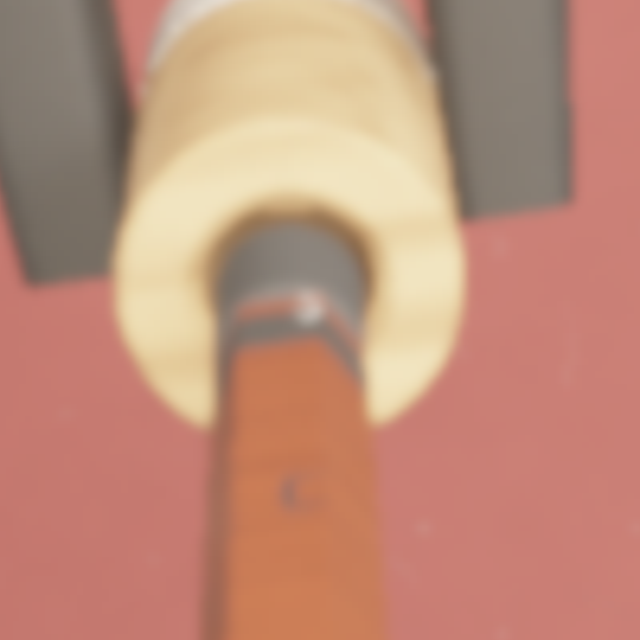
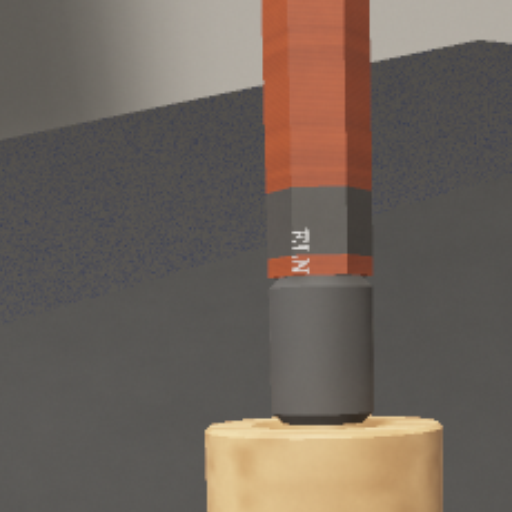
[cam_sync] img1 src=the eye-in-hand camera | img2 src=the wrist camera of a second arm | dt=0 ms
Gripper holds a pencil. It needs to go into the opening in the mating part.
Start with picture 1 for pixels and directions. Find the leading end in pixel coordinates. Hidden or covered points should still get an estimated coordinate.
x=289, y=291
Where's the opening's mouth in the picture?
x=289, y=290
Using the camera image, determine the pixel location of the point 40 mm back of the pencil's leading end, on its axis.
x=291, y=544
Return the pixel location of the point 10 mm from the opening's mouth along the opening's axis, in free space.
x=289, y=345
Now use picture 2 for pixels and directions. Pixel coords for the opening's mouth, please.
x=323, y=423
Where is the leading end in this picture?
x=323, y=422
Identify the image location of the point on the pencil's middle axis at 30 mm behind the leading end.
x=316, y=86
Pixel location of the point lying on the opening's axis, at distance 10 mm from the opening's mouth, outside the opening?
x=321, y=315
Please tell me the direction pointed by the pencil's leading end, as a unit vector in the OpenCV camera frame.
[0.02, 0.99, 0.15]
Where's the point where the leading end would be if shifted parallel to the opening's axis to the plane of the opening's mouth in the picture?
x=323, y=423
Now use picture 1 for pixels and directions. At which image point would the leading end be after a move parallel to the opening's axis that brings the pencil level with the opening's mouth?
x=289, y=290
